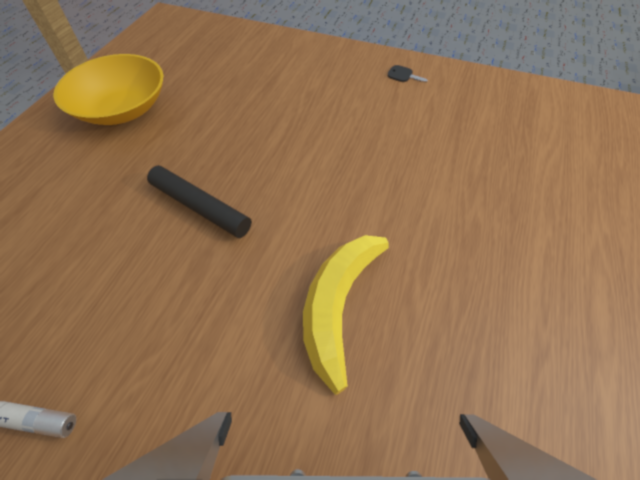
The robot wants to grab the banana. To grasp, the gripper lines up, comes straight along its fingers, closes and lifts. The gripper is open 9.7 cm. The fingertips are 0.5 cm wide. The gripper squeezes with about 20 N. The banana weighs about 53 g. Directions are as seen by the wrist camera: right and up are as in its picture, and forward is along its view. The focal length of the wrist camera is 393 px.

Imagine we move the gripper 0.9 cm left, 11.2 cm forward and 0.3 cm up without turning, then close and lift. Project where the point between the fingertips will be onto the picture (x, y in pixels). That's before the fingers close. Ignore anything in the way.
(322, 341)

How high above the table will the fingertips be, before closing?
0.8 cm

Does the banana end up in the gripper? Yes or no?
Yes

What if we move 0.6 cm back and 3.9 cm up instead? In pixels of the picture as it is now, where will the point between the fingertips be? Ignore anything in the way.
(346, 329)

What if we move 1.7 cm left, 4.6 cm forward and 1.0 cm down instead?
(308, 398)

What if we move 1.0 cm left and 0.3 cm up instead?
(321, 409)

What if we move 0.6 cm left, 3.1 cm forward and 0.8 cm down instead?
(329, 405)
